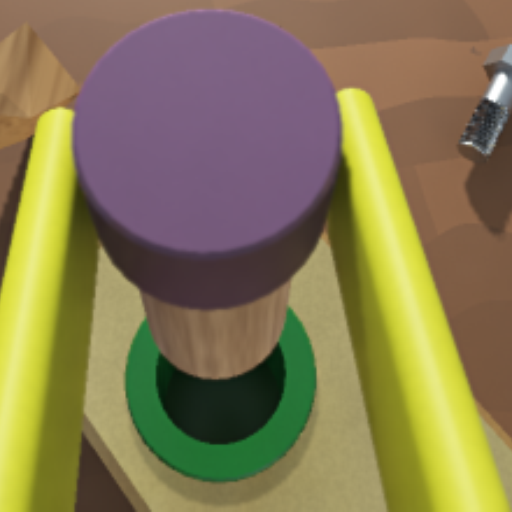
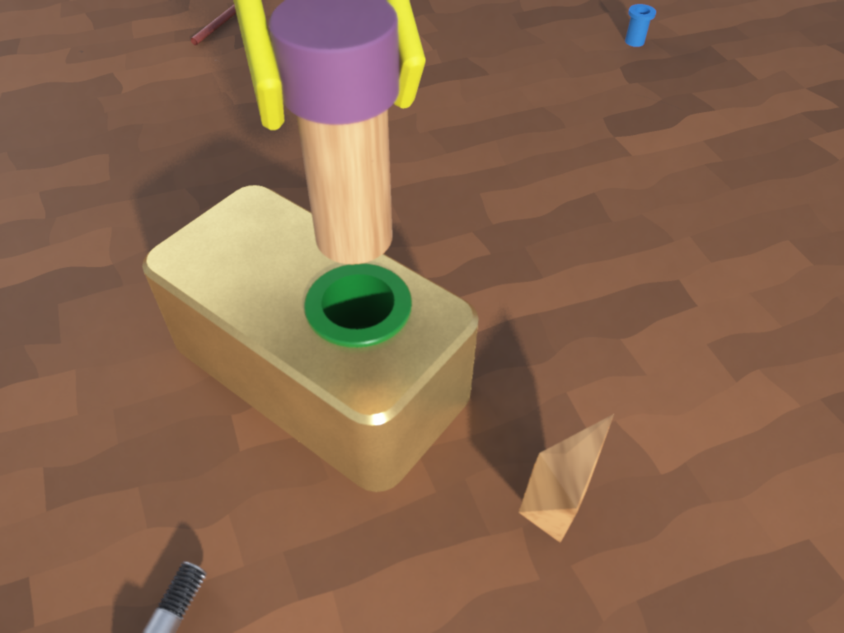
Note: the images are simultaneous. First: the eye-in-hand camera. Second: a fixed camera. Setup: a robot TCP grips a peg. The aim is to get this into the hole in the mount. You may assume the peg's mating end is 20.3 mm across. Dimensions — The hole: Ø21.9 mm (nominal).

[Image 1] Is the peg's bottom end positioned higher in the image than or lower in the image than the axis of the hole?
Higher
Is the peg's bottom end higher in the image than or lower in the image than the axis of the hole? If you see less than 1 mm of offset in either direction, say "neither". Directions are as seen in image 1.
Higher
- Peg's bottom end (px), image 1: x=216, y=304
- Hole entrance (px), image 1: x=220, y=372
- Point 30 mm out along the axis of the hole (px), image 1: x=218, y=324
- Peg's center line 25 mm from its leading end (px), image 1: x=213, y=246
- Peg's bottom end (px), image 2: x=354, y=236
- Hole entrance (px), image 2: x=358, y=301
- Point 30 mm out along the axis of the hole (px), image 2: x=351, y=227
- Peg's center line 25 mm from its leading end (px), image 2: x=346, y=160
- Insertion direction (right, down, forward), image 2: [-0.01, 0.64, 0.77]
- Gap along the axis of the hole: 29.4 mm
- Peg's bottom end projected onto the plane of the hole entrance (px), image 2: x=360, y=308
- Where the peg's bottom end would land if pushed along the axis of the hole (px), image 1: x=219, y=353
